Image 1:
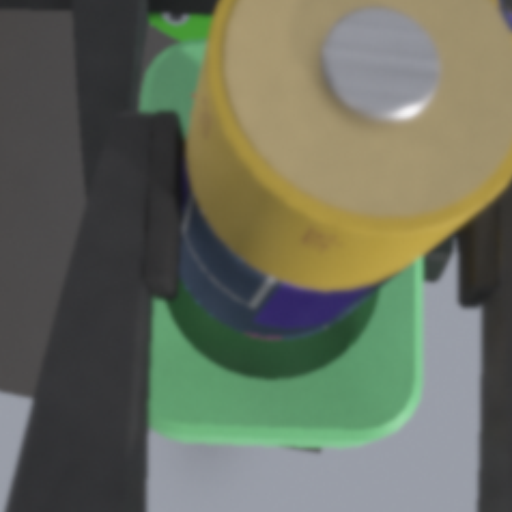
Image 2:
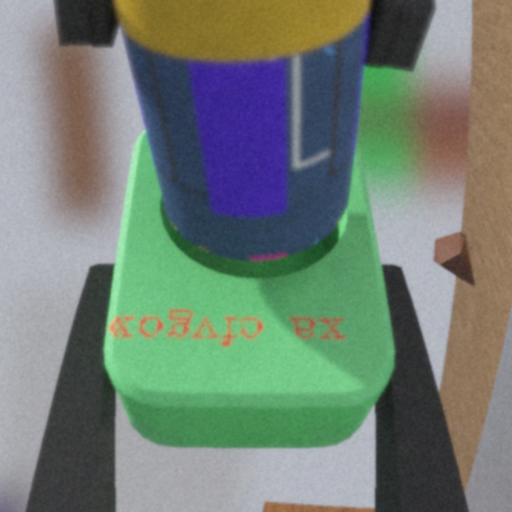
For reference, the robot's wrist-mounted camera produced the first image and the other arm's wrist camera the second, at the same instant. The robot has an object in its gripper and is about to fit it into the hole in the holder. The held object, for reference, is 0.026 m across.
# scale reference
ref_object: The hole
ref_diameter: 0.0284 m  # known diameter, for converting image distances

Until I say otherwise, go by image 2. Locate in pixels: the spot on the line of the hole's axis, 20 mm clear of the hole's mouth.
(260, 96)
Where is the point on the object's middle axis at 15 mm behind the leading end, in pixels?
(250, 103)
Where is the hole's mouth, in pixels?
(254, 201)
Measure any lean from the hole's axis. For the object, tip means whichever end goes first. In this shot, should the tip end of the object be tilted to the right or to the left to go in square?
It should be tilted to the left.
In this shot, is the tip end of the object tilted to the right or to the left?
It's tilted to the right.
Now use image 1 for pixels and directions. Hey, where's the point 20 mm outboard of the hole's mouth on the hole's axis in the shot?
(284, 226)
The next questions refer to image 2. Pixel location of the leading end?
(256, 187)
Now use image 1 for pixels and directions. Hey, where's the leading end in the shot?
(276, 234)
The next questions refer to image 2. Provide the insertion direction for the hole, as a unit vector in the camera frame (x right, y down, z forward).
[0.00, 0.50, 0.87]
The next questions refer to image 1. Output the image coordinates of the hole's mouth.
(271, 268)
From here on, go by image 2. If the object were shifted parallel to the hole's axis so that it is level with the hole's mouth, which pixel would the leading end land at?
(254, 215)
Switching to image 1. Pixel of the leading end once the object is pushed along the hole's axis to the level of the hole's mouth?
(272, 246)
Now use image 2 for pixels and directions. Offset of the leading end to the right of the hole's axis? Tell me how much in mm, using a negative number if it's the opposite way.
0.2
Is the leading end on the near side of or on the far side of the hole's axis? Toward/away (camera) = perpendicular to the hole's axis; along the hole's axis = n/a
Near side
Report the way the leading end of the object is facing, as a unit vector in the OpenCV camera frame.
[0.08, 0.50, 0.86]
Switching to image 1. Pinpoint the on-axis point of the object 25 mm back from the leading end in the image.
(315, 170)
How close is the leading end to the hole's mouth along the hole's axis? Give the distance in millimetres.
6.1 mm
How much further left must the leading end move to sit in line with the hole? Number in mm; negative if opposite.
0.1
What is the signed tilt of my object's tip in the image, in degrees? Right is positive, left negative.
-4.8°
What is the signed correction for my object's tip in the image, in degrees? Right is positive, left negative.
4.8°
